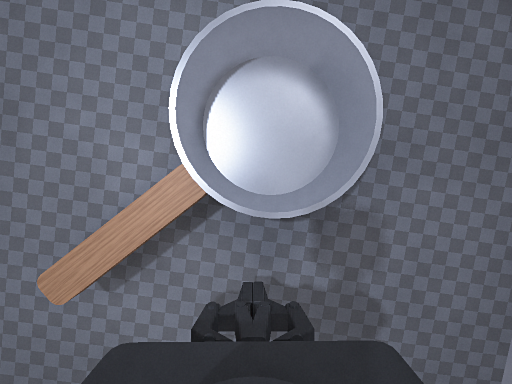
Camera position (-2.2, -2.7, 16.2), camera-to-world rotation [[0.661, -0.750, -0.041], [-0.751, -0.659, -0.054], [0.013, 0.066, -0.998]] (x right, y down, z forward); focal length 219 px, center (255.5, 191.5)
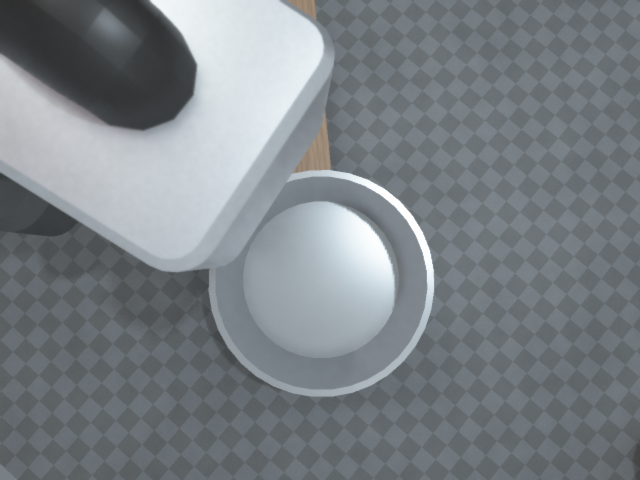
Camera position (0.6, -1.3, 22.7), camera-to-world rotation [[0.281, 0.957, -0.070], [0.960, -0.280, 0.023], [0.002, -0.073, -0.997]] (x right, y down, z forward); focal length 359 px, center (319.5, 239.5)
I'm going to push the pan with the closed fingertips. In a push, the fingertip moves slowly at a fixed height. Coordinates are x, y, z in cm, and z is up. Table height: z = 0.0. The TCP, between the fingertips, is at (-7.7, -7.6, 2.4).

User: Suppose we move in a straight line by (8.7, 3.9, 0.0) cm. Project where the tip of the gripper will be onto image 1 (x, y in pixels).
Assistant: (297, 149)

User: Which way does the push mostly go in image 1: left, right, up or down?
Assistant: up

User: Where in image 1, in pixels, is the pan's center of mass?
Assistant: (260, 133)

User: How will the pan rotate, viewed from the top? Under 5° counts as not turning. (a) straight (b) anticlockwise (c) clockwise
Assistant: b
